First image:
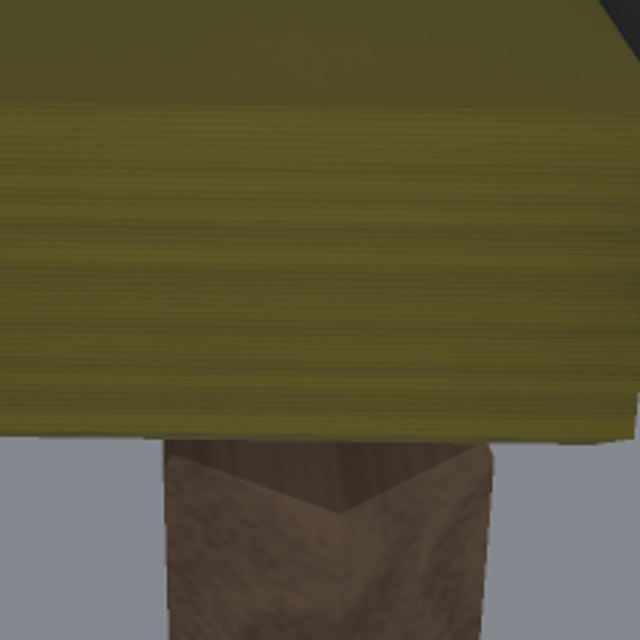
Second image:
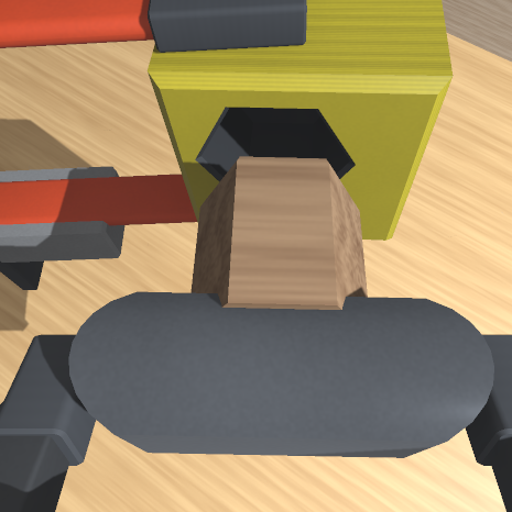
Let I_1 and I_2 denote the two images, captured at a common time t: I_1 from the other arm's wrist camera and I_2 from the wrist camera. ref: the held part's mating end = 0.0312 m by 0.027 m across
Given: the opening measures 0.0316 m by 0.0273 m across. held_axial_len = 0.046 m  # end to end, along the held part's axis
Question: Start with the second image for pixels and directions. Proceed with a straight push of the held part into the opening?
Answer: No. Tilt the held part's tail end 4 degrees to the left, pivoting on its leading end. Roll it 4 degrees anticlockwise, as seen from its tail end. Shift the held part 1.9 mm to the left and 1.0 mm away from the viewer. Then push it straight in.
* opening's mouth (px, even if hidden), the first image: (315, 288)
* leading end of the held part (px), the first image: (320, 387)
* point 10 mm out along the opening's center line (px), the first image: (311, 392)
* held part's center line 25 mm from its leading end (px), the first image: (316, 606)
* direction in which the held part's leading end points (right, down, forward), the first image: [0.00, -0.93, -0.38]
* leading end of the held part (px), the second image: (280, 202)
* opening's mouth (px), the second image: (274, 162)
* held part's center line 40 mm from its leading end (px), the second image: (278, 410)
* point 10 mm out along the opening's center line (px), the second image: (270, 201)
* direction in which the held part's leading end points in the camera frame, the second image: [0.02, -0.88, 0.47]
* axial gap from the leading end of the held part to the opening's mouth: 10.9 mm
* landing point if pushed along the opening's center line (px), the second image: (283, 159)
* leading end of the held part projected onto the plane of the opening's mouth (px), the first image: (324, 275)
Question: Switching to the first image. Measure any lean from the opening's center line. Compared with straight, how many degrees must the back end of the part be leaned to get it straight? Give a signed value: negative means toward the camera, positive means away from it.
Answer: -4°
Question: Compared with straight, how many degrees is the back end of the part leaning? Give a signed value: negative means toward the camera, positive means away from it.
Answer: +4°
